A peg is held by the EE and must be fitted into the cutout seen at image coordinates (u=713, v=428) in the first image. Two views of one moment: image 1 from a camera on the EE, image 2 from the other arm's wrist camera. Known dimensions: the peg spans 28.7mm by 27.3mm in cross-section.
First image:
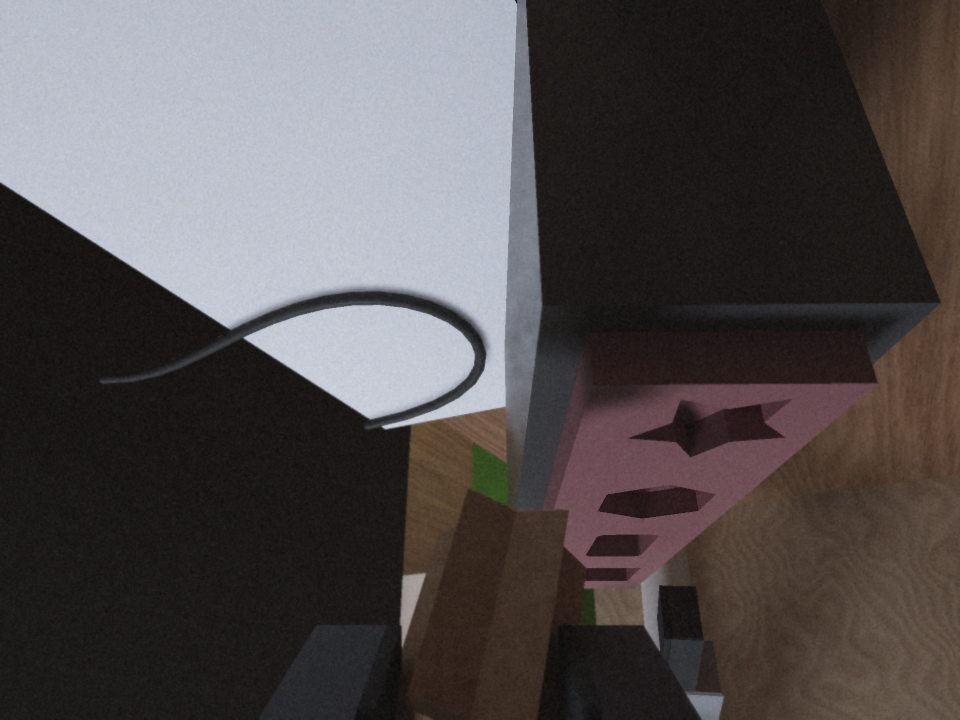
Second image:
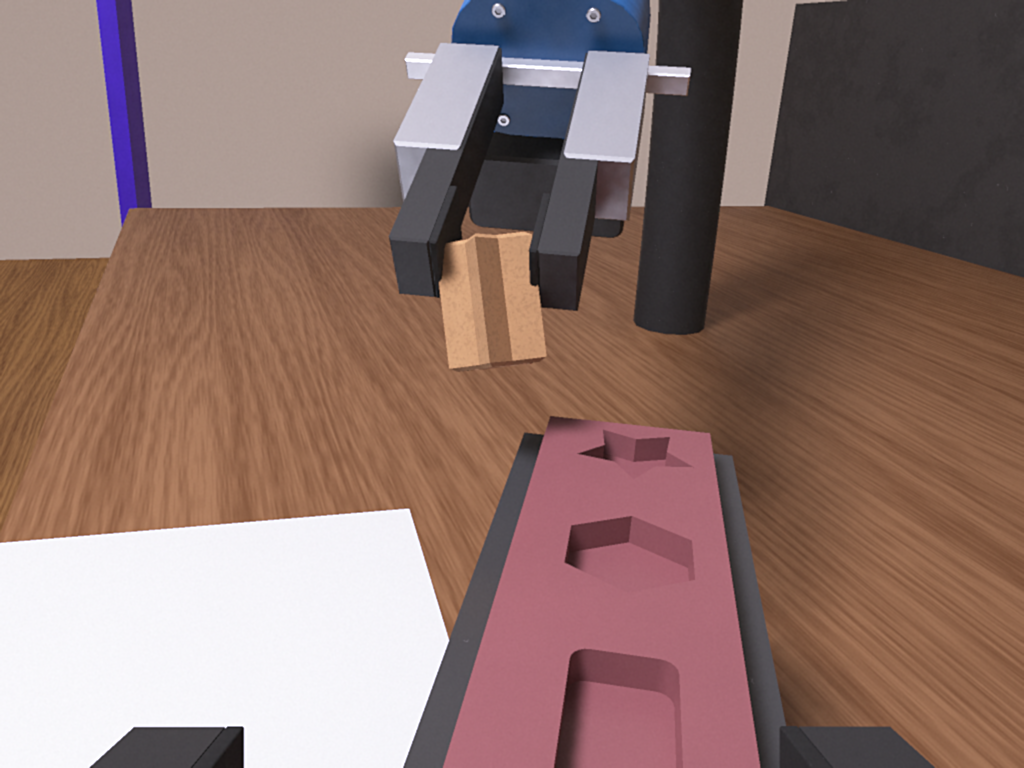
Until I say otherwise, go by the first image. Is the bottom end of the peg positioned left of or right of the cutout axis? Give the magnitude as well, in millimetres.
left, 40.0 mm
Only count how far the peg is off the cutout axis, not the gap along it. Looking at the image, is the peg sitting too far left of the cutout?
Yes
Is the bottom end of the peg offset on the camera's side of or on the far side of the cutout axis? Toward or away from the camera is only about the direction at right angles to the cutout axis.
camera's side
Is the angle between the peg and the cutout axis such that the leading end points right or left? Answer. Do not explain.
right
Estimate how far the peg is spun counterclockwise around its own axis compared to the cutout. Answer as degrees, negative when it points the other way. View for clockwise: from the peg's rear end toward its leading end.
-1
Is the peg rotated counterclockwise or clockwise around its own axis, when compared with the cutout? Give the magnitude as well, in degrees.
clockwise, 1 degree
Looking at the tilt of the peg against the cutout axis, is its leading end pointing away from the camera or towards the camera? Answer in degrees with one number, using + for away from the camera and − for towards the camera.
21
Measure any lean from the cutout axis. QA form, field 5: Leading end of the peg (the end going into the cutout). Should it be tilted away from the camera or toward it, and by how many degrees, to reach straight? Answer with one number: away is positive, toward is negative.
-21°
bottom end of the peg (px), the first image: [514, 532]
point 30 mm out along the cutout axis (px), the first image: [741, 581]
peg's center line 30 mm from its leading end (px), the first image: [477, 698]
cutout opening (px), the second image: [635, 452]
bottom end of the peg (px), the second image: [501, 366]
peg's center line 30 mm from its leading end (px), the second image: [488, 264]
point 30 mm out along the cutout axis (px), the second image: [646, 355]
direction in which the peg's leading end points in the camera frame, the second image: [0.12, 0.99, 0.00]
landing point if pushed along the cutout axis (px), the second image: [497, 433]
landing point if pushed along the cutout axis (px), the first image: [511, 425]
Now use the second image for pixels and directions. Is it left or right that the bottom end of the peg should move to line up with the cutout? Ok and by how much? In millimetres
right, 41.1 mm
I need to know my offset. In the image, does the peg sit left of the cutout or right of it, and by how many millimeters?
Left of it, 41.1 mm
